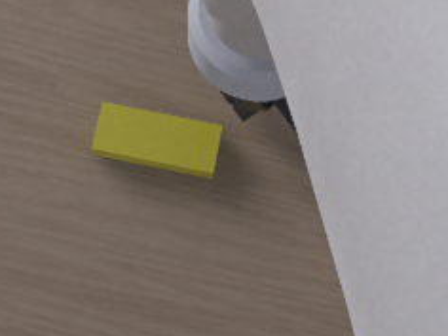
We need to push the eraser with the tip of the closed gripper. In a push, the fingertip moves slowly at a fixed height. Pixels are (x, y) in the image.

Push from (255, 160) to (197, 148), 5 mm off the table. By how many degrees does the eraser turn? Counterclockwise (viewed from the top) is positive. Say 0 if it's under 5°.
0
